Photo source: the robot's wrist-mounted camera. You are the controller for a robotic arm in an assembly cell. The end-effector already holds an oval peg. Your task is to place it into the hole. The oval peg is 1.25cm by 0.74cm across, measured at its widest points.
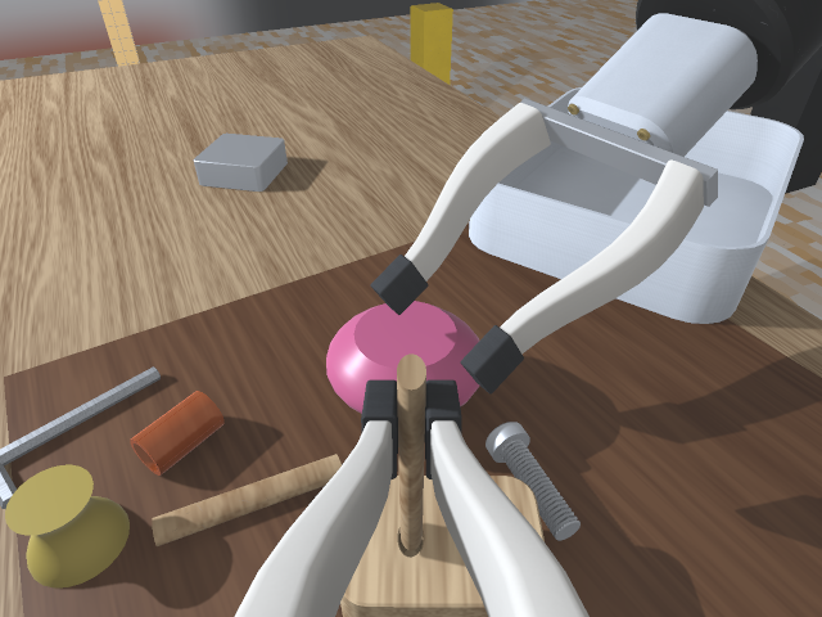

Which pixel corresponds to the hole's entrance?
(410, 537)
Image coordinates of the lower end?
(411, 532)
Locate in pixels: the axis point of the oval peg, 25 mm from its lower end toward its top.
(411, 490)
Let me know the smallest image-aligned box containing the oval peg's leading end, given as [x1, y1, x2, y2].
[400, 516, 422, 550]
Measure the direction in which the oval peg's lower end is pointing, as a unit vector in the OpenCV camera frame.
[0.00, 0.77, 0.63]
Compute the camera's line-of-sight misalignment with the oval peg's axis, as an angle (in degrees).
29
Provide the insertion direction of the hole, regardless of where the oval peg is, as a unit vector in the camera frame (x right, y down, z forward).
[0.00, 0.77, 0.63]
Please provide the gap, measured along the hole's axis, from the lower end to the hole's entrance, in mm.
2.7
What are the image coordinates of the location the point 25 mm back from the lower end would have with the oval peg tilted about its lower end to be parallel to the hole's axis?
(411, 490)
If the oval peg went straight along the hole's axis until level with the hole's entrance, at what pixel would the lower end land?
(411, 537)
